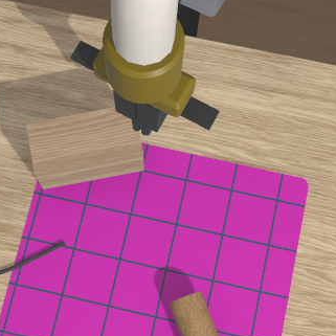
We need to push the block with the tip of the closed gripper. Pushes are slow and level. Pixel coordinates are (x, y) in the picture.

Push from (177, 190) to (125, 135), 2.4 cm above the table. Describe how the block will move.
It slides, and turns counterclockwise by about 25° (seen from above).
